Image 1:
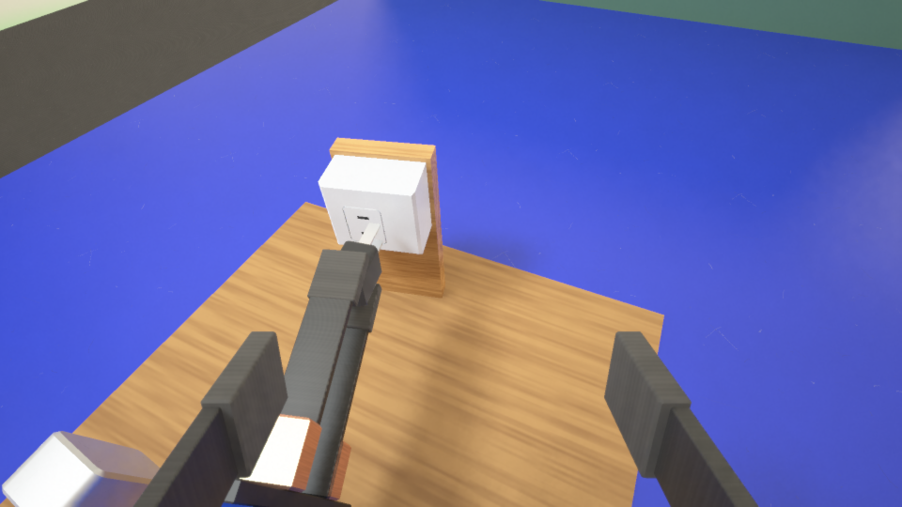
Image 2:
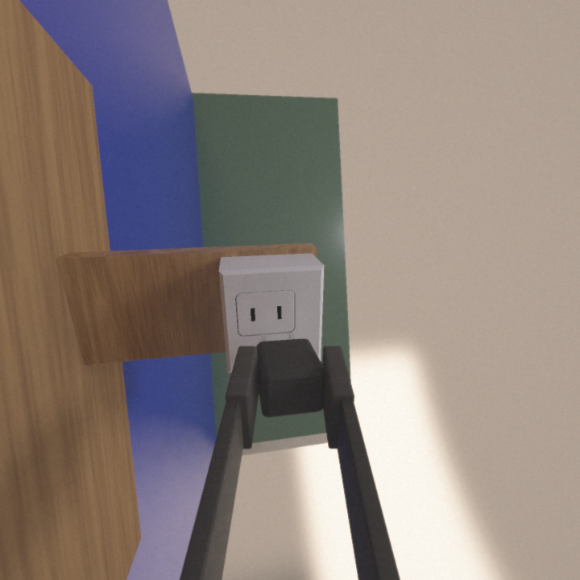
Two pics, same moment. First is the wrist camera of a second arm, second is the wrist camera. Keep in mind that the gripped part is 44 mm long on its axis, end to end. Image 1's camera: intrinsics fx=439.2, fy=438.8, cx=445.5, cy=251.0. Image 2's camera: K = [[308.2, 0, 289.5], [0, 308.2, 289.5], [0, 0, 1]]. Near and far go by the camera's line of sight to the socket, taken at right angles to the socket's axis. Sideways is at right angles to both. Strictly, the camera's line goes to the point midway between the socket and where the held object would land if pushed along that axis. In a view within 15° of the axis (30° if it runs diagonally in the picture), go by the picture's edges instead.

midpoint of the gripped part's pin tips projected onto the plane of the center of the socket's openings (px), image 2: (274, 331)
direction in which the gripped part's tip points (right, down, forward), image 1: [0.25, -0.71, 0.65]
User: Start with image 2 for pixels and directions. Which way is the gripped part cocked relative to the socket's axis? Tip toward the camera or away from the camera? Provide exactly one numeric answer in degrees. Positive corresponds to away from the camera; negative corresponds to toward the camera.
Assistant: 3
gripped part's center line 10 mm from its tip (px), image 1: (370, 245)
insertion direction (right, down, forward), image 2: [-0.17, -0.34, 0.93]
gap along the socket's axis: 7.6 mm
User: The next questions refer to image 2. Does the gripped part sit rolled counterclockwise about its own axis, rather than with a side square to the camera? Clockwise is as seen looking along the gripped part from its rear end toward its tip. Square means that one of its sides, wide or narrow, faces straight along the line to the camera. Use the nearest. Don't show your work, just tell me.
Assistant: no
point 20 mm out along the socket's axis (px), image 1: (353, 251)
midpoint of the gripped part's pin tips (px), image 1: (376, 232)
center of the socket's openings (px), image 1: (365, 226)
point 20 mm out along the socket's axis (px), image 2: (270, 333)
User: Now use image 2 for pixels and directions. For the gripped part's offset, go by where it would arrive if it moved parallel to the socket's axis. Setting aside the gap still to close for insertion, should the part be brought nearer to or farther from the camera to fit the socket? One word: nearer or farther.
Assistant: nearer
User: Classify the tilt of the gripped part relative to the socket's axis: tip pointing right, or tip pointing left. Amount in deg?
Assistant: left, 1 degree
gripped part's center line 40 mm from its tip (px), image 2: (293, 389)
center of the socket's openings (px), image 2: (266, 313)
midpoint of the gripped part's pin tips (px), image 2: (276, 339)
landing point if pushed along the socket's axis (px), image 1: (380, 222)
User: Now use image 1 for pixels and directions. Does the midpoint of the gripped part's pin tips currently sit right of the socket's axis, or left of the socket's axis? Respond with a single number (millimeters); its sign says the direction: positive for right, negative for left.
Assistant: 7.3
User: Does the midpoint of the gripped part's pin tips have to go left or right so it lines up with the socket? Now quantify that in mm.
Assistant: left, 7.3 mm
